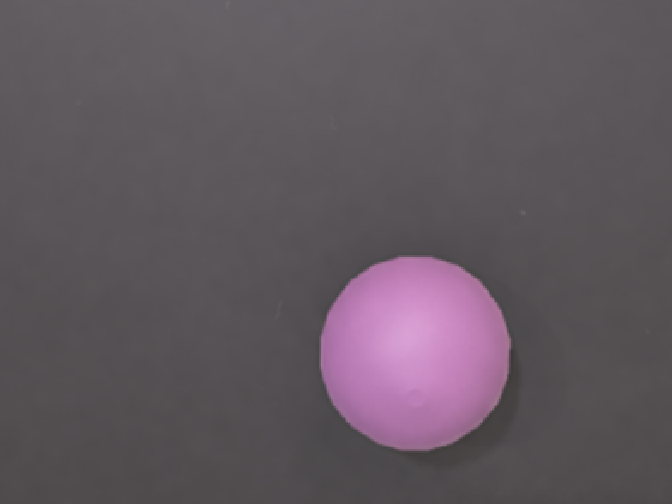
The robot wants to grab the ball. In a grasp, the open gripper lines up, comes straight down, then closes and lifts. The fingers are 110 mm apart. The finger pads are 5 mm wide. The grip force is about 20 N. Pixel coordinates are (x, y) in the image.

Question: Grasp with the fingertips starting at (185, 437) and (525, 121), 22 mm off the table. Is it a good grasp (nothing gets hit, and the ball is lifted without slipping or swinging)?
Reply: No.
